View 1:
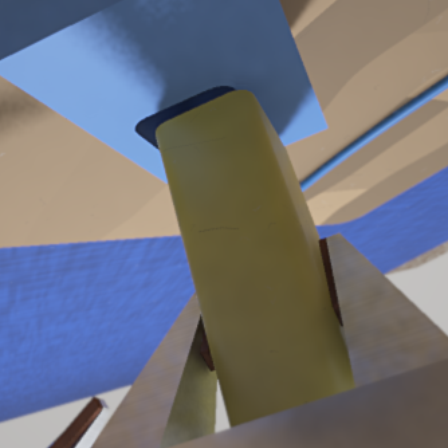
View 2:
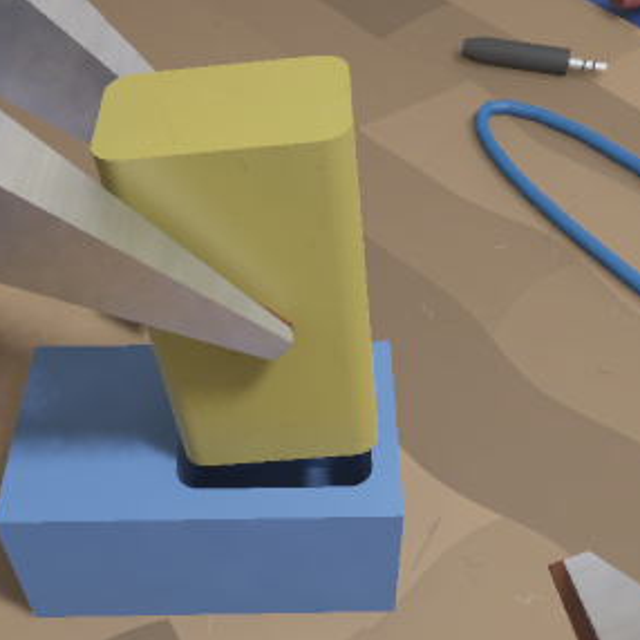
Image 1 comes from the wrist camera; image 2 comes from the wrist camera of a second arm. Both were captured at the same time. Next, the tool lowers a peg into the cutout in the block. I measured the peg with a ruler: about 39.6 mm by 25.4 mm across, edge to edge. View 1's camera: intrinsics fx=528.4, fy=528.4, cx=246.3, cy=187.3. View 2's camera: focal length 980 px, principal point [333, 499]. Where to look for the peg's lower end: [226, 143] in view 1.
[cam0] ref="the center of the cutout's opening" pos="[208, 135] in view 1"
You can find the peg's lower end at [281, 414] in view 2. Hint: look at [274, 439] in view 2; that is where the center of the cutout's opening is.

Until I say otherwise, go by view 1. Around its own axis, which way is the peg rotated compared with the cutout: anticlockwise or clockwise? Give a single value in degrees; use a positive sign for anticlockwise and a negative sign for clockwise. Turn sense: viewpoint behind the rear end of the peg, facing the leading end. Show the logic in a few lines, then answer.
Across its leading end, its midline runs from [183, 162] to [271, 124]
Matched to the cutout, that would run from [183, 162] to [271, 124]
So it's rolled about 0°
So: 0
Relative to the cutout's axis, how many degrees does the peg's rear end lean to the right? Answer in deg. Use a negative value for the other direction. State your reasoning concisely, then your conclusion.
Leading end at [226, 143]
50 mm back along its center line: [287, 330]
If it were straight, that would be at [288, 333]
The difference has a component of 0.7 px to the left
At about 4.48 px/mm, that's 0.7 / 4.48 = 0.2 mm
Its rear end leans asin(0.2 / 50) = 0° that way
So: 0
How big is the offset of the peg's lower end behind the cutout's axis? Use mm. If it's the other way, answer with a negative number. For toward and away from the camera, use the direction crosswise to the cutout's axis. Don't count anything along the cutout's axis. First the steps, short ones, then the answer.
View 1: leading end at [226, 143], cutout at [208, 135]
View 2: leading end at [281, 414], cutout at [274, 439]
Let g be the gap along the axis, d the offset away from view 1's camera, and s the offset to the right in view 1
s ≈ 3.9 mm
In view 1 it looks 3.5 mm out along the axis: 0.89 g + 0.45 d - 0.01 s = 3.5
In view 2 it looks 1.8 mm across the axis (right is positive): 0.96 d + 0.28 s = 1.8
Solving: g = 3.6 mm, d = 0.7 mm
So: +0.7
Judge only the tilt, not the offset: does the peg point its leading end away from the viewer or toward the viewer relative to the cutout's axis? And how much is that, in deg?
Away, 5°
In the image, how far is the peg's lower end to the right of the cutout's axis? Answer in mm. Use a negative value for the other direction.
+3.9
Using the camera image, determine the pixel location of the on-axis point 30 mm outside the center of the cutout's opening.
[241, 241]
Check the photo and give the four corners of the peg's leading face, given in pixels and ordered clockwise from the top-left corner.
[148, 129], [247, 83], [289, 155], [211, 188]
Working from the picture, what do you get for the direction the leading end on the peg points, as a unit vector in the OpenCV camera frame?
[-0.28, -0.86, 0.43]
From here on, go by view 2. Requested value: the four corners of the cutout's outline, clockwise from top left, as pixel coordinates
[183, 396], [368, 393], [373, 486], [174, 489]
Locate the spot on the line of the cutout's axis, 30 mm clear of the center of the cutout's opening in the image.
[267, 332]
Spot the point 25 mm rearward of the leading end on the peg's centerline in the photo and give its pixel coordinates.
[264, 323]
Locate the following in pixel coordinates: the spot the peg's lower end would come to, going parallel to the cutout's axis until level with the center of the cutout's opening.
[282, 426]
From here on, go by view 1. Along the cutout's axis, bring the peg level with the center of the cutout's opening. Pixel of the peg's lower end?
[223, 131]
